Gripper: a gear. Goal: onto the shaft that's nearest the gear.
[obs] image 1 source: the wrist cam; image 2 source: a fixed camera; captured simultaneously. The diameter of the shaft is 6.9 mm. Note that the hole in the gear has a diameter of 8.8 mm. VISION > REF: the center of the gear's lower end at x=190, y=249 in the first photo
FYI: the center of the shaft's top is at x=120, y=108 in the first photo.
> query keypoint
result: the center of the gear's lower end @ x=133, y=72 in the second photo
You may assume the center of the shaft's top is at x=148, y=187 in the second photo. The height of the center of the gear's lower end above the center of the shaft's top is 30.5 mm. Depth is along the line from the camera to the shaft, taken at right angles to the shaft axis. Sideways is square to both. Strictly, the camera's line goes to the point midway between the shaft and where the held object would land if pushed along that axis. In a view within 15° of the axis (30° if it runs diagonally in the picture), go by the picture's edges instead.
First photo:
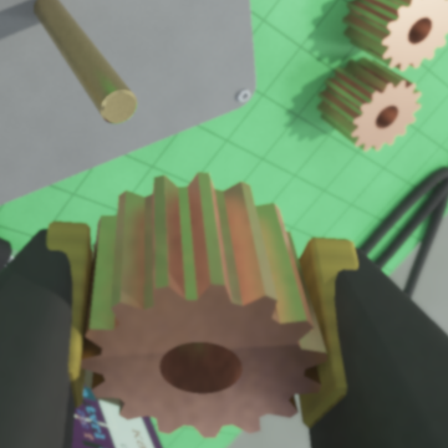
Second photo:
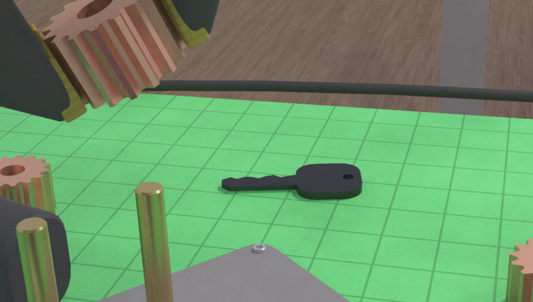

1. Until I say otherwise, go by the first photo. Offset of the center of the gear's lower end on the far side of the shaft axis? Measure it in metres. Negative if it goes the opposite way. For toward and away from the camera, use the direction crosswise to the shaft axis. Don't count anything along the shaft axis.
0.0025
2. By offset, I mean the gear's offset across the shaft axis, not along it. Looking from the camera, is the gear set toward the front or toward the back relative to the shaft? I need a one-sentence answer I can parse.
It is set toward the back.
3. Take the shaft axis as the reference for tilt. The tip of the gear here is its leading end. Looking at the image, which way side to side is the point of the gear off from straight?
Right
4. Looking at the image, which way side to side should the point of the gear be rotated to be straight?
Left
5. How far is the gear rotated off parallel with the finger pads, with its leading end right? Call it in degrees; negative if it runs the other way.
0
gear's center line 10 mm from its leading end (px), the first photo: x=195, y=311
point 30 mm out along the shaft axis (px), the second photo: x=137, y=68
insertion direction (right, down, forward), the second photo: [0.04, 0.91, 0.41]
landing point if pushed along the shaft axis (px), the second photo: x=146, y=195
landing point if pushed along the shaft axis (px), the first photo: x=110, y=128
